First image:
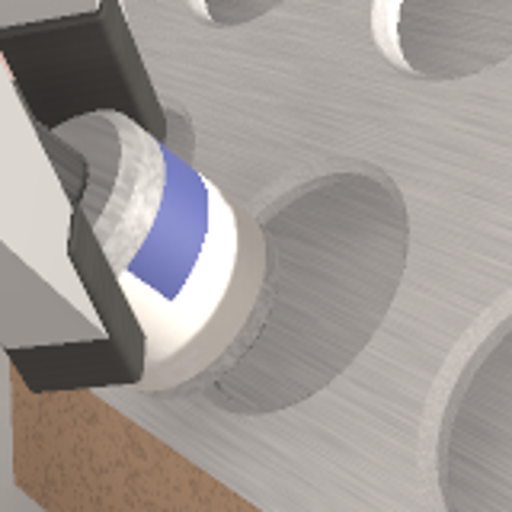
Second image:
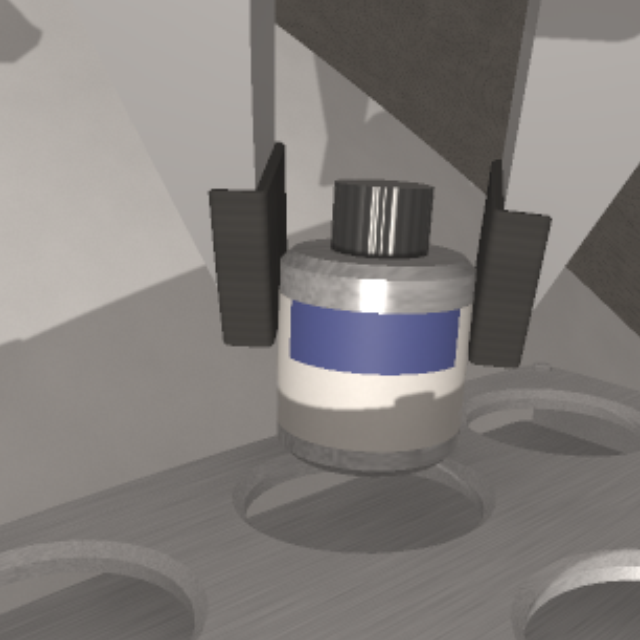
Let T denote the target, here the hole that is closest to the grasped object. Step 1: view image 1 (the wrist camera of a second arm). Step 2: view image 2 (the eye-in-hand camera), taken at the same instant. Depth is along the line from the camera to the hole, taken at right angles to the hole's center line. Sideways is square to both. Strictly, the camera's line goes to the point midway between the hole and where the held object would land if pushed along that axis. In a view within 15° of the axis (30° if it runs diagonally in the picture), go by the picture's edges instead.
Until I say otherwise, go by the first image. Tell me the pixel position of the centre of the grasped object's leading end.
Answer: [205, 312]
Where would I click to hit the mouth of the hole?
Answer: [289, 282]
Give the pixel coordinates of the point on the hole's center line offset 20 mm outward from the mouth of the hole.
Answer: [206, 225]
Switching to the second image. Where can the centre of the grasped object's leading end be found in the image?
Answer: [367, 443]
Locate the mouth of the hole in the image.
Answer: [364, 491]
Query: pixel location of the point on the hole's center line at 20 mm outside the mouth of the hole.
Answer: [366, 380]
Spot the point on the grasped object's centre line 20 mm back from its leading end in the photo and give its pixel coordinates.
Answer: [373, 341]
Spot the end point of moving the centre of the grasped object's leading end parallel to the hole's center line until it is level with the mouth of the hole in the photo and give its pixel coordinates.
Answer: [367, 458]
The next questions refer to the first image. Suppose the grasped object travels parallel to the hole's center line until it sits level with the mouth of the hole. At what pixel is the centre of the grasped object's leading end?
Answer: [217, 320]
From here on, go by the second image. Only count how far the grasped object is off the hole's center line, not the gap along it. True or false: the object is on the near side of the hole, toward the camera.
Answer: False
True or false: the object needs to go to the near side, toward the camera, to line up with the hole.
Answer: True
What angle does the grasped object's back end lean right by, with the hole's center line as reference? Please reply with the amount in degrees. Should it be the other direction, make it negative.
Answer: 2
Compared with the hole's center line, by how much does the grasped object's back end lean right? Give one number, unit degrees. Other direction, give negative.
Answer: 2
